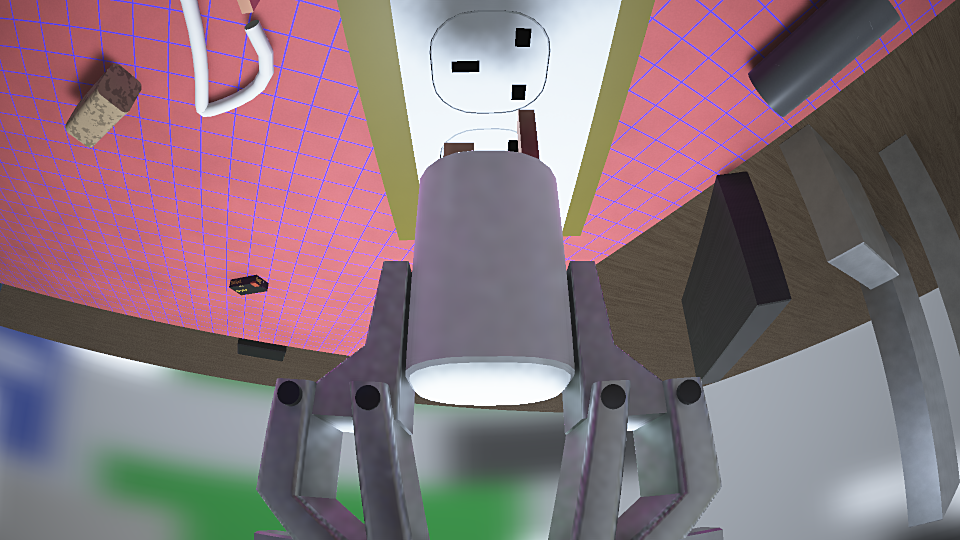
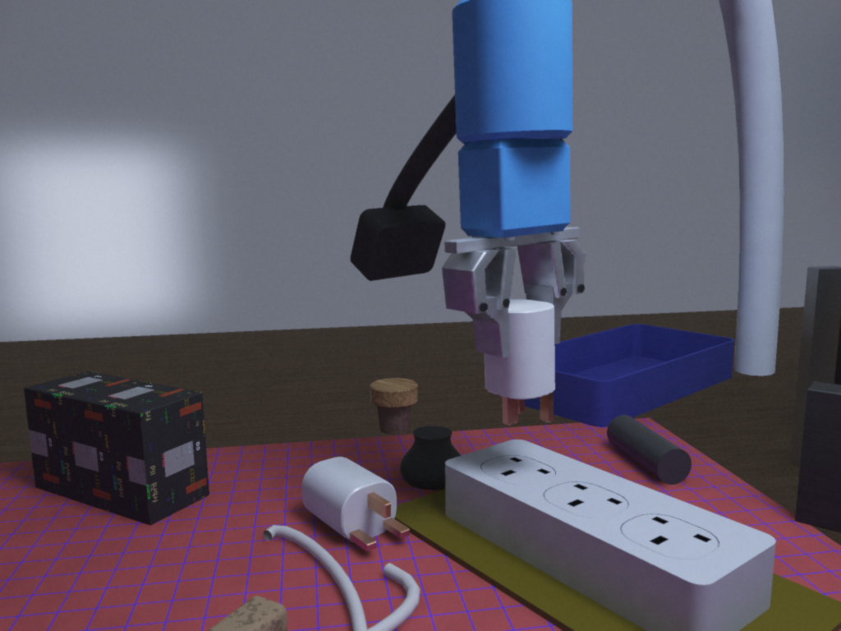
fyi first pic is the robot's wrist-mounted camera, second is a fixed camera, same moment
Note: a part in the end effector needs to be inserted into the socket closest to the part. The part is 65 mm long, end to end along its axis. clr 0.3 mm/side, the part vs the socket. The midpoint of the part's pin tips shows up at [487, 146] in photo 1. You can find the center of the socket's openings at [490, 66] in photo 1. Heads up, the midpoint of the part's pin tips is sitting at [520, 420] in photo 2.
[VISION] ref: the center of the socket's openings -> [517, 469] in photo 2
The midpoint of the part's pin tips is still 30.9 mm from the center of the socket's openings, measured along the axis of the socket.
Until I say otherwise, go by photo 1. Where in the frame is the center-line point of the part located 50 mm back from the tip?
[489, 319]
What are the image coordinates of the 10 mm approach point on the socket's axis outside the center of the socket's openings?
[491, 86]
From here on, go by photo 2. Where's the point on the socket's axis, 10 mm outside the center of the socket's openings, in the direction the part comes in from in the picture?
[518, 452]
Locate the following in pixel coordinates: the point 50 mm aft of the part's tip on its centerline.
[518, 332]
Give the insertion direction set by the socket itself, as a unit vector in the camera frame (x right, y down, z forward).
[0.01, 0.98, 0.18]
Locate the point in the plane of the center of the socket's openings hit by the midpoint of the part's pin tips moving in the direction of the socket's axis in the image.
[519, 472]
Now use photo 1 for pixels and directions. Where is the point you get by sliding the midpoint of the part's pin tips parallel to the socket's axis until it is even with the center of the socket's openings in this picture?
[483, 74]
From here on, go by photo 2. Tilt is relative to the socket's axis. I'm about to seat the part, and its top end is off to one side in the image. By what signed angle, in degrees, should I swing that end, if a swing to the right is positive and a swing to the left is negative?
2°
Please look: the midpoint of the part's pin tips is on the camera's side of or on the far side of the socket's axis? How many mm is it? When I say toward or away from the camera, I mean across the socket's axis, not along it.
camera's side, 3.9 mm
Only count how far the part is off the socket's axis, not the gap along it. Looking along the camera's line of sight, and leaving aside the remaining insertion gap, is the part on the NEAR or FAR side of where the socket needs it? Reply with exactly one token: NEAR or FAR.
NEAR
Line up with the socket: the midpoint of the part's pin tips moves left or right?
left
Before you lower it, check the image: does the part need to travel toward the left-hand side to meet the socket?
Yes
